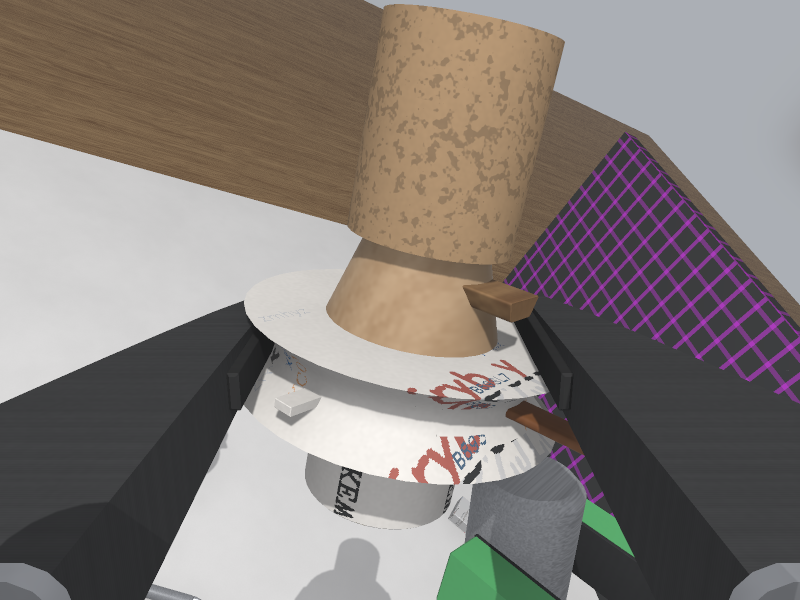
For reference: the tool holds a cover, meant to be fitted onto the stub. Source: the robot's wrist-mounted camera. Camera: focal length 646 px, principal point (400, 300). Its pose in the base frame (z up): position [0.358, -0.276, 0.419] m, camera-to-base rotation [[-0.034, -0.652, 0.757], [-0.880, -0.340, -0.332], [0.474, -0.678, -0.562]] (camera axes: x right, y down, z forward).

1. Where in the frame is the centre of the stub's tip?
(531, 474)

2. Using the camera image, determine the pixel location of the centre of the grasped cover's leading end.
(378, 481)

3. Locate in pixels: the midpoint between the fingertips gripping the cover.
(399, 308)

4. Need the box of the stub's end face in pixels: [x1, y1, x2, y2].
[486, 451, 577, 501]

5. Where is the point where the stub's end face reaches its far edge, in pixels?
(529, 452)

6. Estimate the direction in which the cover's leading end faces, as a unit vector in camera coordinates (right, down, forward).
[-0.19, 0.94, 0.30]

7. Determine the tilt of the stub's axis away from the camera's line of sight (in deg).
60 deg

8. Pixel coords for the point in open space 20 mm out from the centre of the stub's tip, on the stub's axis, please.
(547, 375)

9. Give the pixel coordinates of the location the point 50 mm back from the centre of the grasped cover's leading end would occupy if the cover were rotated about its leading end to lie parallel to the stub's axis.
(405, 189)

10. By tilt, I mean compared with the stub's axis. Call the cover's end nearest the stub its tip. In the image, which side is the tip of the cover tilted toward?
Left

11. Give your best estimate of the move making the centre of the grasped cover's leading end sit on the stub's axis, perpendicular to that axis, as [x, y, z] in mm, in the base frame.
[5.8, -27.7, 8.4]

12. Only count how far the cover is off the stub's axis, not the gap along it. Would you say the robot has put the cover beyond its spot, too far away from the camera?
No

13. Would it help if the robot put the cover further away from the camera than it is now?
Yes

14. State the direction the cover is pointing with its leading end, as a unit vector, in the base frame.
[-0.38, -0.25, -0.89]

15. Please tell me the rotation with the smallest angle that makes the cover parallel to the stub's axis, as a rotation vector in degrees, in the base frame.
[-5, 2, 2]

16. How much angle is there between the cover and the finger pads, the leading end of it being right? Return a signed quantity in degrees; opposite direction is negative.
-11

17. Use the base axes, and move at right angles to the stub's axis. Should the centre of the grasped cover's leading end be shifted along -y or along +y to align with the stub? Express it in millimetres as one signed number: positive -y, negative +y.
27.7
